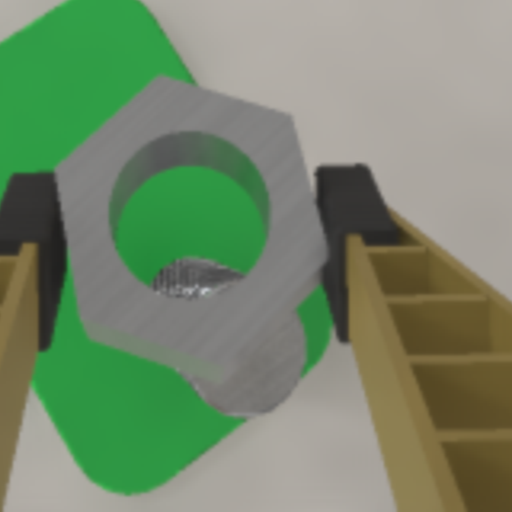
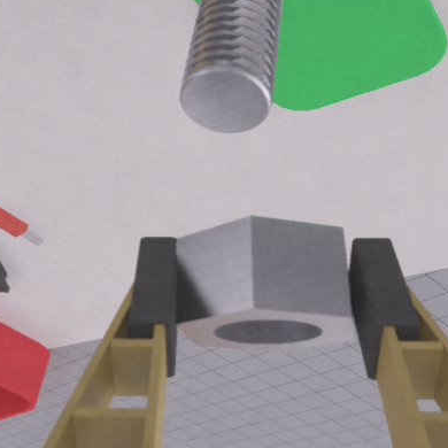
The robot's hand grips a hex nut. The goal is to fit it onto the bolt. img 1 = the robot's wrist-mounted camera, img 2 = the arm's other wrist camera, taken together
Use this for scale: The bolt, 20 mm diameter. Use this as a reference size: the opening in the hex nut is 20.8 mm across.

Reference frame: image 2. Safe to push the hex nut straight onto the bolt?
Not yet. Tilt the hex nut's back end 8° left and 14° closer to the camera, pivoting on its leading end. Shift the hex nut 11.8 mm left and 15.9 mm closer to the camera. Then slide it straight on.
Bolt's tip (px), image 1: [245, 347]
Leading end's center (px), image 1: [190, 241]
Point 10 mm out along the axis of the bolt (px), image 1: [256, 356]
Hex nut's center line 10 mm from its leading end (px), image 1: [190, 224]
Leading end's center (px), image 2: [264, 247]
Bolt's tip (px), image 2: [224, 103]
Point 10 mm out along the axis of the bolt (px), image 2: [218, 138]
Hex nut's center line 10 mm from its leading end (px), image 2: [266, 296]
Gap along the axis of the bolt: 23.4 mm
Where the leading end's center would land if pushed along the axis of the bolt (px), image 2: [272, 160]
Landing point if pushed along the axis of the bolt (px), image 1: [171, 234]

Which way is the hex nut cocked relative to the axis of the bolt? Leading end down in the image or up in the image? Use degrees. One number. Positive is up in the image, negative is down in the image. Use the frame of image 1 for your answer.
-15

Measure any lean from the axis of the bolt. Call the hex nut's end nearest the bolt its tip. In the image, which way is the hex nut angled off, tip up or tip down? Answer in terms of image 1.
Tip down
